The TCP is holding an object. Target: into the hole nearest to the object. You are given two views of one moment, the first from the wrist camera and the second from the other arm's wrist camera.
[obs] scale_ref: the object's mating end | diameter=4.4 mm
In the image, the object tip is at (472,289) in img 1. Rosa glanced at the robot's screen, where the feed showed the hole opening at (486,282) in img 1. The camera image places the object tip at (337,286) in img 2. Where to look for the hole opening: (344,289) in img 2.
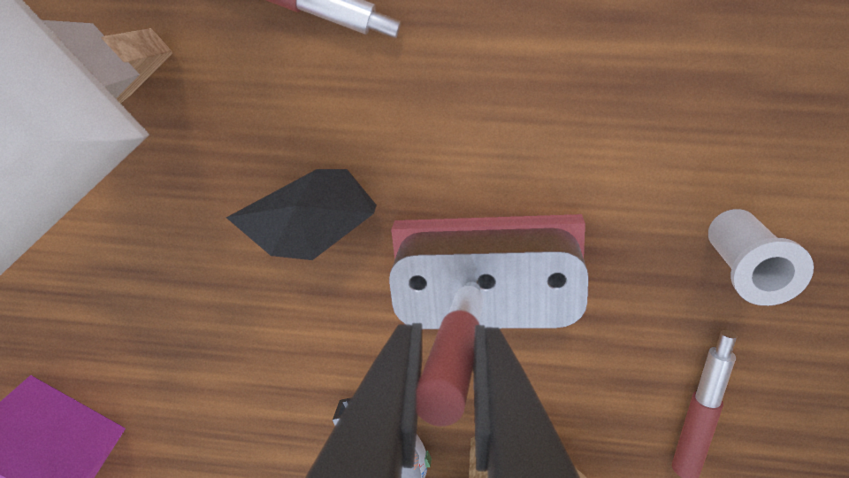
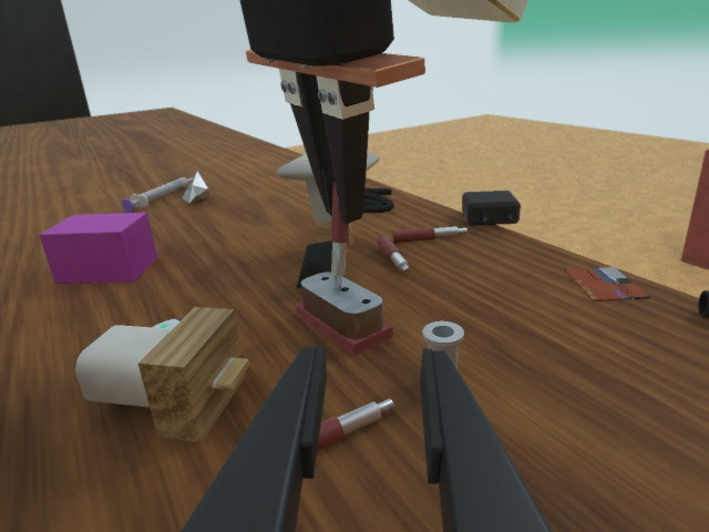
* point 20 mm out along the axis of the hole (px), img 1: (485,325)
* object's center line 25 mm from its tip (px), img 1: (460,328)
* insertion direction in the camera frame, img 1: [0.11, -0.43, 0.90]
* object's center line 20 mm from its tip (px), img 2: (339,250)
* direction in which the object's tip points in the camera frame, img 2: [-0.05, 0.96, 0.27]
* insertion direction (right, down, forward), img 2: [0.06, 0.91, 0.41]
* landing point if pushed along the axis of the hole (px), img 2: (337,287)
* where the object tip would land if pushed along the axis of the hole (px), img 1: (472,288)
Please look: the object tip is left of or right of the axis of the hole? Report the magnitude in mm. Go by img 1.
3.7 mm left
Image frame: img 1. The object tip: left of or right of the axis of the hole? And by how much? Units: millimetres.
3.7 mm left
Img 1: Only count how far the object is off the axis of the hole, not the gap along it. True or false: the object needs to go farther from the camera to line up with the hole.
False
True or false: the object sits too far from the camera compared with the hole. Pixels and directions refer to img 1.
True
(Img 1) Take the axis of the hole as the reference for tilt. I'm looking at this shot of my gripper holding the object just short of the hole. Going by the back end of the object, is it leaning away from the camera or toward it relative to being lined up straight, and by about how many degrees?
Toward the camera, 10°
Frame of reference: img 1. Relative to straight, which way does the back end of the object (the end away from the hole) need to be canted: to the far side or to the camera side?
Far side
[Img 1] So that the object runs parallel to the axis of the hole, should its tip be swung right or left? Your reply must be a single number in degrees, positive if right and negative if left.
-4
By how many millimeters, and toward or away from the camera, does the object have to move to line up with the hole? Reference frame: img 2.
2.2 mm toward the camera.
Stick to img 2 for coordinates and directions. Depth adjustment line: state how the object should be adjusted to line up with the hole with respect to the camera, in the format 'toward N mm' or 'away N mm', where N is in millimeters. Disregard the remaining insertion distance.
toward 2.2 mm
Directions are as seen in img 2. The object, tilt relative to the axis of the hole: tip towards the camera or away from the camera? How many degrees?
9° towards
